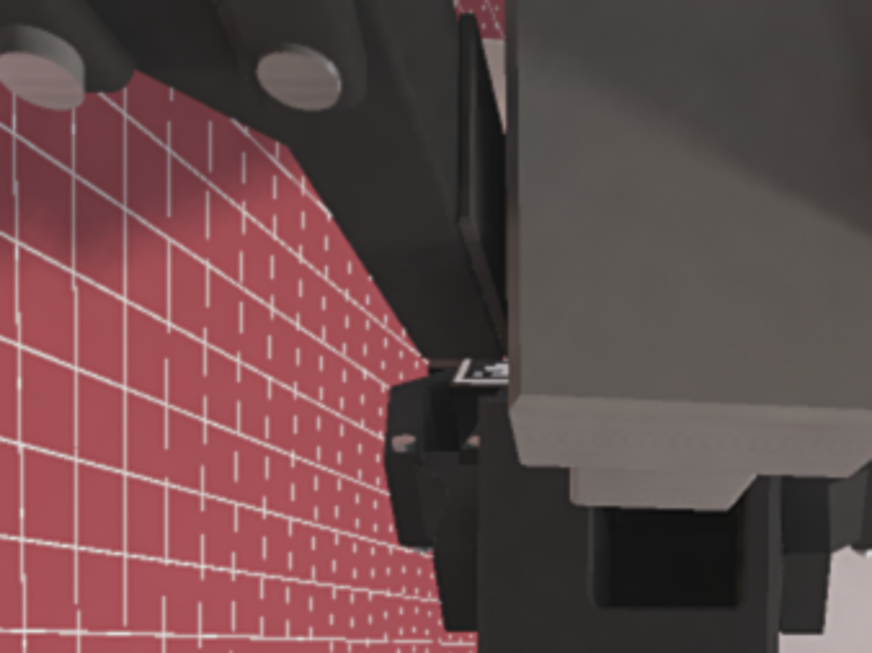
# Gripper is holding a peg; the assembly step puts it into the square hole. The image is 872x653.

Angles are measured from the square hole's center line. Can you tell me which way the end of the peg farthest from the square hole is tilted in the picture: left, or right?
Right
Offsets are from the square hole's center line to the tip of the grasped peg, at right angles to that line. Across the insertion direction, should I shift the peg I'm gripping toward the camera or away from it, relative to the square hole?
I should shift it toward the camera.
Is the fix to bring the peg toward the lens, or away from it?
Toward the lens, 7.0 mm.
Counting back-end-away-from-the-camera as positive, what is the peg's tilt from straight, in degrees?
-11.4 degrees
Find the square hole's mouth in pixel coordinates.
(668, 530)
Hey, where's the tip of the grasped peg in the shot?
(652, 422)
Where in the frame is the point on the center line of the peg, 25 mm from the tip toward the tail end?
(666, 372)
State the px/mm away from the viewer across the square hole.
6.1
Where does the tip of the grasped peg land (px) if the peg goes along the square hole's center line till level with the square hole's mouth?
(657, 488)
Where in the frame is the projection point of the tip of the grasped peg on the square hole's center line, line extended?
(664, 471)
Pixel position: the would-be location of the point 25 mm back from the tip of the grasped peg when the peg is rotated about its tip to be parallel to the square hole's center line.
(643, 330)
